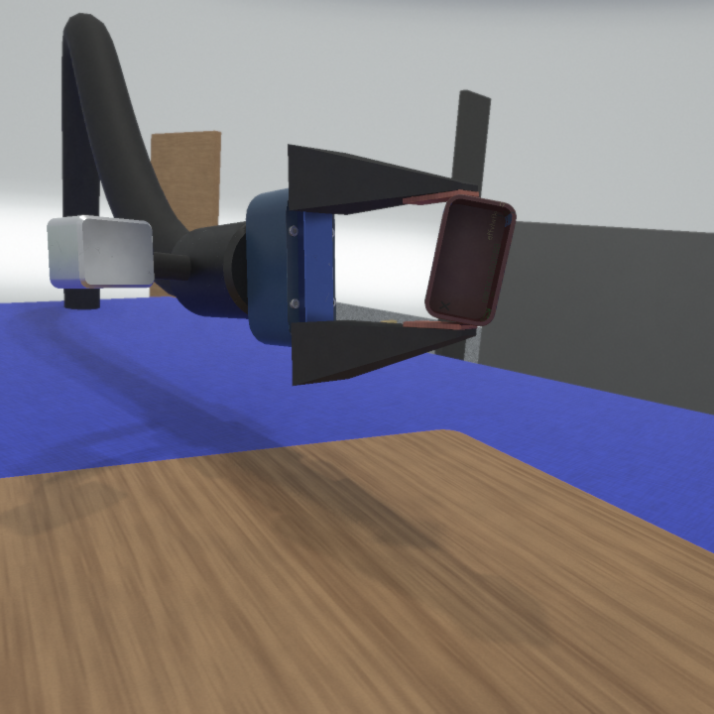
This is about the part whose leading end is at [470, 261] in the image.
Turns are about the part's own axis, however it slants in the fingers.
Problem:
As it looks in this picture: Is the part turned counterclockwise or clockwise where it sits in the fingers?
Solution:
clockwise
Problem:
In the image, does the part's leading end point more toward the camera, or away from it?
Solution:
toward
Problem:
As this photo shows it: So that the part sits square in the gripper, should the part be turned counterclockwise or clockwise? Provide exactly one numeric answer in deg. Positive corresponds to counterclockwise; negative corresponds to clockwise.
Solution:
12
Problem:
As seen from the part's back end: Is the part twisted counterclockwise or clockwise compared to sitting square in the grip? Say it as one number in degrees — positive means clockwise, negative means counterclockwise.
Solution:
-12
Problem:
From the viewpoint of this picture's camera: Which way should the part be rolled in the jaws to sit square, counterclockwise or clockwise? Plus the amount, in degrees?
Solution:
12° counterclockwise
